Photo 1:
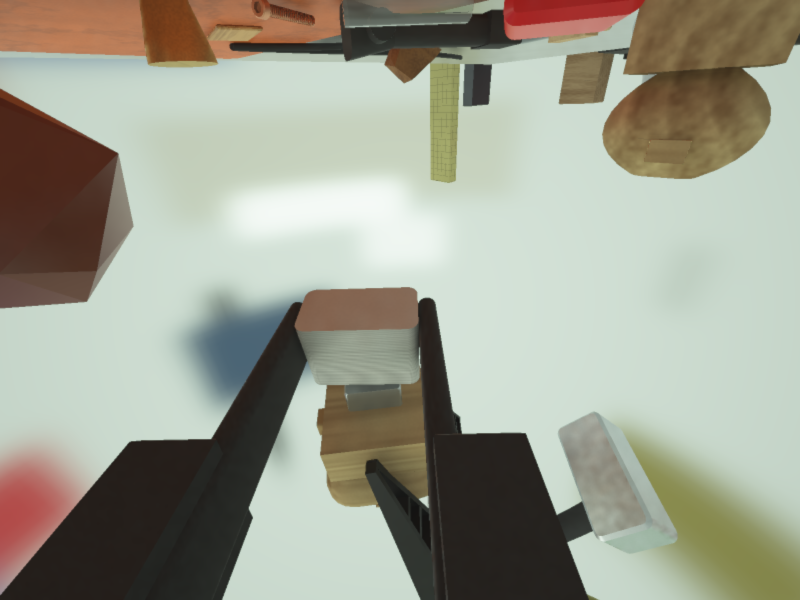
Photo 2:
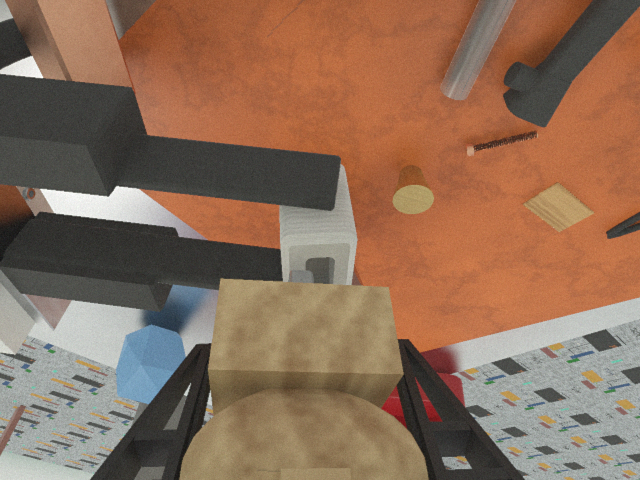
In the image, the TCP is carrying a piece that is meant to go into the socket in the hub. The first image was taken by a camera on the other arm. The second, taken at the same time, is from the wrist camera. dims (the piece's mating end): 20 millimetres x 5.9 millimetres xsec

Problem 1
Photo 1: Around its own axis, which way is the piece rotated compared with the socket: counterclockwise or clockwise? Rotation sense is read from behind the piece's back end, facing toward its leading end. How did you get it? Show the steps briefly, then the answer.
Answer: Across its leading end, its midline runs from (345, 387) to (398, 381)
Matched to the socket, that would run from (345, 384) to (399, 384)
So it's rolled about 7° clockwise
Answer: clockwise
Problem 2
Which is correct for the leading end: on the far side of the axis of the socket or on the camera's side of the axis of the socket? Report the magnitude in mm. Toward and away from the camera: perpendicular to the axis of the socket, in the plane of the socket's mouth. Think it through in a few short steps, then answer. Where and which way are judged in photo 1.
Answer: Photo 1: leading end at (372, 384), socket at (369, 364)
Photo 2: leading end at (297, 292), socket at (319, 282)
Let g be the gap along the axis, d the offset away from photo 1's camera, and s the offset to the right in photo 1
s ≈ -0.3 mm
In photo 1 it looks 7.0 mm out along the axis: 0.63 g - 0.78 d = 7.0
In photo 2 it looks 1.9 mm out along the axis: 0.82 g + 0.17 d - 0.55 s = 1.9
Solving: g = 3.4 mm, d = -6.2 mm
Answer: 6.2 mm to the camera's side
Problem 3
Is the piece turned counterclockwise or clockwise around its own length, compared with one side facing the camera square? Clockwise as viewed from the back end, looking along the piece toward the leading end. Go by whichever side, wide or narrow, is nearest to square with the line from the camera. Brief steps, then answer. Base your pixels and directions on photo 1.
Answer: Across its leading end, its midline runs from (345, 387) to (398, 381)
Square to the camera, that would run from (345, 389) to (398, 379)
So it's rolled about 6° counterclockwise
Answer: counterclockwise
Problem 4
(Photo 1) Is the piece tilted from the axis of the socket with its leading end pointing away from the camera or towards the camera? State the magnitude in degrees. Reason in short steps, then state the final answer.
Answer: Leading end at (372, 384)
50 mm back along its center line: (383, 454)
If it were straight, that would be at (384, 449)
The difference has a component of 4.3 px towards the camera
At about 2.19 px/mm, that's 4.3 / 2.19 = 2.0 mm
Its back end leans asin(2.0 / 50) = 2° that way, so its leading end points away from the camera
Answer: 2 degrees away
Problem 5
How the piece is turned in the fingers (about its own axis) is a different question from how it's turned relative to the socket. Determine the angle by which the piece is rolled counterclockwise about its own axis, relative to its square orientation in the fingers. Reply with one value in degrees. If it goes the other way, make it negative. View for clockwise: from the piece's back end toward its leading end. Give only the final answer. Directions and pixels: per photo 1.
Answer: -7
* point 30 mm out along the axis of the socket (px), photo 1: (377, 409)
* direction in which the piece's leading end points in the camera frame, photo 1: [-0.05, -0.78, -0.62]
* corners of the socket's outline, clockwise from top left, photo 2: (305, 258), (335, 256), (331, 303), (305, 305)
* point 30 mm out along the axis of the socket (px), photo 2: (329, 392)
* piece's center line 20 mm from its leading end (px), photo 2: (297, 364)
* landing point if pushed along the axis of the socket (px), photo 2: (296, 281)
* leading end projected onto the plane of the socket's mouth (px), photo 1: (371, 378)
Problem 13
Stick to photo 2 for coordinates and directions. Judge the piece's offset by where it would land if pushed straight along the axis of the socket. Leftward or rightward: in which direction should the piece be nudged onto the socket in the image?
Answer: Rightward
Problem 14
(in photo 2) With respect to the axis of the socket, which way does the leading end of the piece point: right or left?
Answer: right
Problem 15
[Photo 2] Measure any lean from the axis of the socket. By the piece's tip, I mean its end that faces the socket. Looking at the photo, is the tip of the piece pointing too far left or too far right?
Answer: It's pointing too far right.
